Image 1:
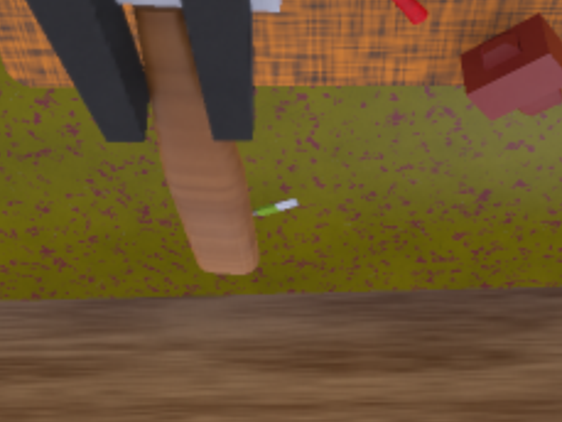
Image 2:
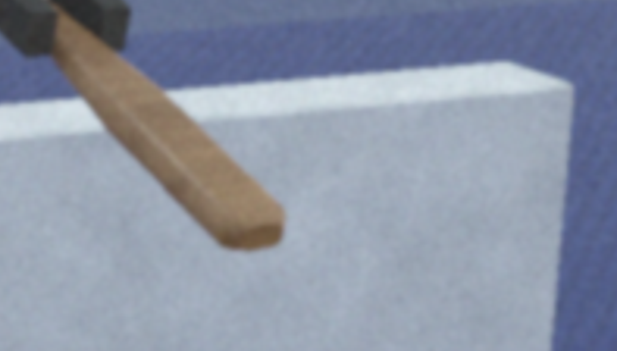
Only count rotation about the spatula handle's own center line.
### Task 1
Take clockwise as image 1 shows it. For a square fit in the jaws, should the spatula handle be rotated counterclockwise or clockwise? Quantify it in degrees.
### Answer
5 degrees counterclockwise
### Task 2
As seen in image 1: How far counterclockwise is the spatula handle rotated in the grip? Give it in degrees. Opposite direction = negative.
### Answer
-5
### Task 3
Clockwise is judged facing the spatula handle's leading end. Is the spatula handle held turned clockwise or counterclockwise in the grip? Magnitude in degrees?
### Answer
5 degrees counterclockwise
